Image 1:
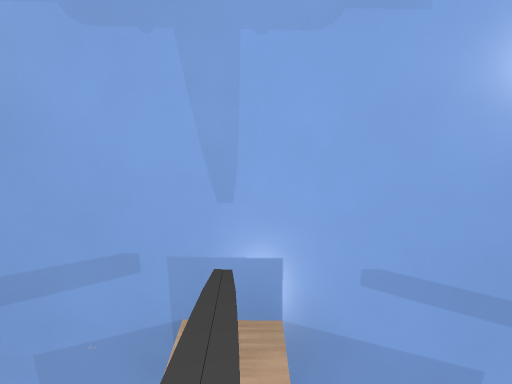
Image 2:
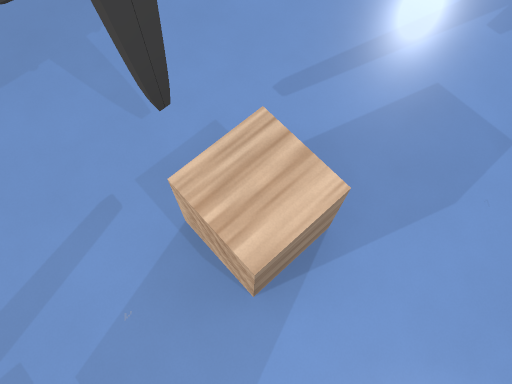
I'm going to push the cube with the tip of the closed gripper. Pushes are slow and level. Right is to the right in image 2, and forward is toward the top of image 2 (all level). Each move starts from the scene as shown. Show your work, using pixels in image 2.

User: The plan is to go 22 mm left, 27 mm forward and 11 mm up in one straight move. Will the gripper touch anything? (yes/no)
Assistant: Path of the gripper's tip: (159, 102) to (111, 39)
Height above the table: 30 mm to 41 mm
Nothing is in the way.
Answer: no

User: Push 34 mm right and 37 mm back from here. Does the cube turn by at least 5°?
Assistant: Center of mass: (257, 206)
Path: (159, 102) to (231, 177)
Looking along the push, its line passes 1 mm right of the center of mass.
That leaves almost no lever to turn it.
Answer: No
